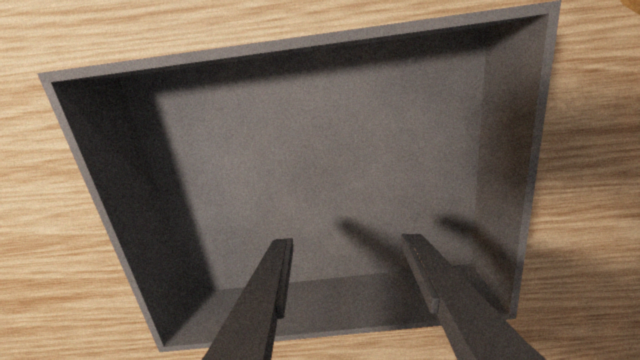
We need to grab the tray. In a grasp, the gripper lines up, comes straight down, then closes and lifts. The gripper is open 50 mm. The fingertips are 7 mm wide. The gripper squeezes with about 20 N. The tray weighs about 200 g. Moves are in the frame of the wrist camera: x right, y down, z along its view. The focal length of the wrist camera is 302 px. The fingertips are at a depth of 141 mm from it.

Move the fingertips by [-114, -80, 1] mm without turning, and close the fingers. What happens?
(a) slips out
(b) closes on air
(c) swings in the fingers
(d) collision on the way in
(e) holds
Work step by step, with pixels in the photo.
Open fingertips: [52, 72] and [157, 67]
Their height above the table: 26 mm
Way in: a finger hits the tray at [134, 60].
Answer: d

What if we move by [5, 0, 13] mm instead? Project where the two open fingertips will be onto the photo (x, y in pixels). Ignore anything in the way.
[304, 237] and [403, 234]

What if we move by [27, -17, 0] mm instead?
[350, 207] and [458, 203]
